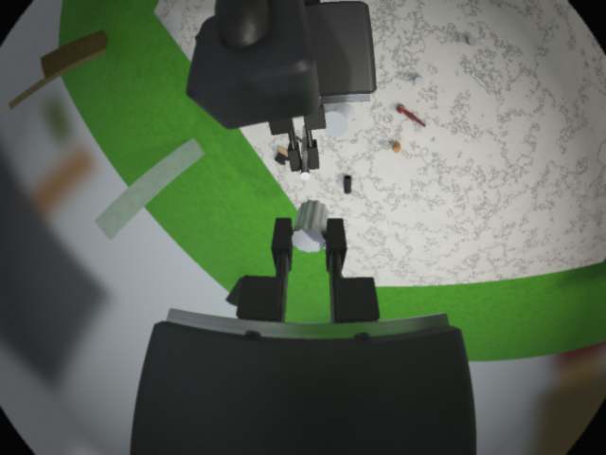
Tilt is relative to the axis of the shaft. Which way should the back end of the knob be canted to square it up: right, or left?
It should be canted right.
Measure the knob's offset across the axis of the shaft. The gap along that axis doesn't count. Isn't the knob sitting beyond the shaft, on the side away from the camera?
No
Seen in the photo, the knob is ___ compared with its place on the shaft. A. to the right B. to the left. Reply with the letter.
A
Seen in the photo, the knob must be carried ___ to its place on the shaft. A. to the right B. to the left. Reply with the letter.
B
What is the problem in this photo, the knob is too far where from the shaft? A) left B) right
B
